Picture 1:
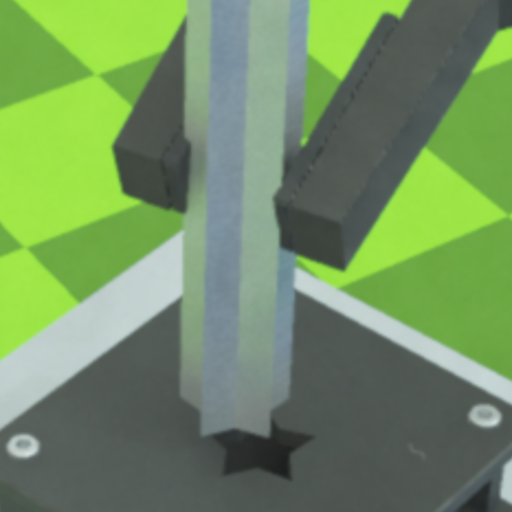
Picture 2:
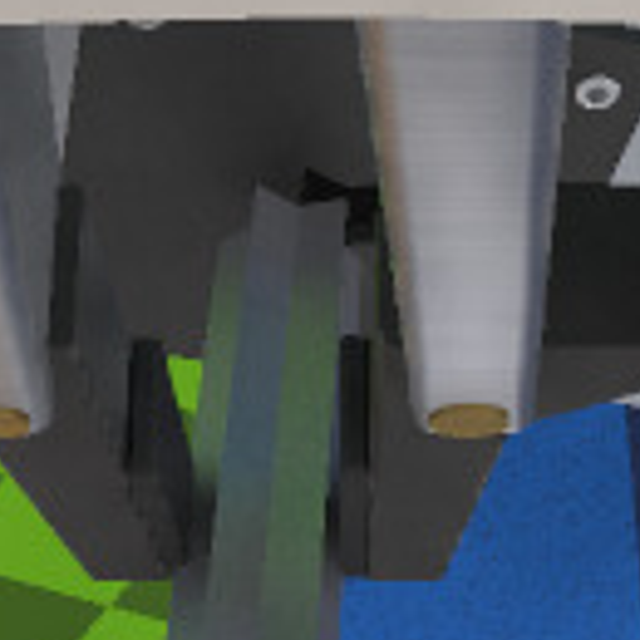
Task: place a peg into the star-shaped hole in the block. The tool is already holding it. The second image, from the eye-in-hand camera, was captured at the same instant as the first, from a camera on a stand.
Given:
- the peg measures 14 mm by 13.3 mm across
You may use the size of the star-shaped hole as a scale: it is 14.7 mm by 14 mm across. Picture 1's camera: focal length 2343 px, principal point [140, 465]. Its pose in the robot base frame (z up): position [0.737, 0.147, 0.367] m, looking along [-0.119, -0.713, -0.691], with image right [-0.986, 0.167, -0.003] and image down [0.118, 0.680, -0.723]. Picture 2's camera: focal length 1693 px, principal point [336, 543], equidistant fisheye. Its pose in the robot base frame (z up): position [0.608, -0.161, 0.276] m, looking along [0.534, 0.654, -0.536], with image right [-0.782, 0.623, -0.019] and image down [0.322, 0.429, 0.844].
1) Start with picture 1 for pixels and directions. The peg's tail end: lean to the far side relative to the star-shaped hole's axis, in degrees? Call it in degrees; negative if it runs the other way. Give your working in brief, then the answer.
Tip at [234, 408]
50 mm back along its center line: [246, 63]
If it were straight, that would be at [245, 82]
The difference has a component of 19.3 px to the far side
At about 4.99 px/mm, that's 19.3 / 4.99 = 3.9 mm
Its tail end leans asin(3.9 / 50) = 4° that way, so its tip points to the near side
So: +4

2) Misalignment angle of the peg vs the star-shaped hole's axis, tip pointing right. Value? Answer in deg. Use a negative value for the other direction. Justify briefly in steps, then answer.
Tip at [234, 408]
50 mm back along its center line: [246, 63]
If it were straight, that would be at [245, 82]
The difference has a component of 0.2 px right
At about 8.77 px/mm, that's 0.2 / 8.77 = 0.0 mm
Its tail end leans asin(0.0 / 50) = 0° that way
So: 0

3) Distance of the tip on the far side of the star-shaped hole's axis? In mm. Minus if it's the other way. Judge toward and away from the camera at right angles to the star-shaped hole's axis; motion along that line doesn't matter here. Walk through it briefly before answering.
Picture 1: tip at [234, 408], star-shaped hole at [258, 445]
Picture 2: tip at [293, 236], star-shaped hole at [337, 216]
Let g be the gap along the axis, d the offset away from picture 1's camera, and s the offset to the right in picture 1
s ≈ -3.3 mm
In picture 1 it looks 4.6 mm out along the axis: 0.73 g + 0.68 d + 0.01 s = 4.6
In picture 2 it looks 2.0 mm out along the axis: 0.73 g - 0.62 d - 0.31 s = 2.0
Solving: g = 3.7 mm, d = 2.8 mm
So: +2.8

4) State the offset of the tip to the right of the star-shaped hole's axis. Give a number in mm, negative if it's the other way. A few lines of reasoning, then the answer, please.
Tip at [234, 408], star-shaped hole at [258, 445]
Gap along the axis ≈ 3.8 mm
Pushed straight in, it lands at [233, 429]
Its miss has a component of 25.5 px left
Scale that way ≈ 7.77 px/mm
Offset = 25.5 / 7.77 = 3.3 mm
So: -3.3

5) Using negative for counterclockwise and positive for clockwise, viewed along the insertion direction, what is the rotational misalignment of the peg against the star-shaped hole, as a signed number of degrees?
-4°
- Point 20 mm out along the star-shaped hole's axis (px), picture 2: [333, 376]
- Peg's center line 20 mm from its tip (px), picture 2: [278, 390]
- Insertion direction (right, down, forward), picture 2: [0.02, -0.84, 0.54]
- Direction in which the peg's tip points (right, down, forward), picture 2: [0.05, -0.80, 0.59]
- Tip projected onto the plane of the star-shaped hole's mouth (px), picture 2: [295, 208]

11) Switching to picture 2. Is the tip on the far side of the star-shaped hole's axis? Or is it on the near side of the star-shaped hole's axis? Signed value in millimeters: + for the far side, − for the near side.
-0.9
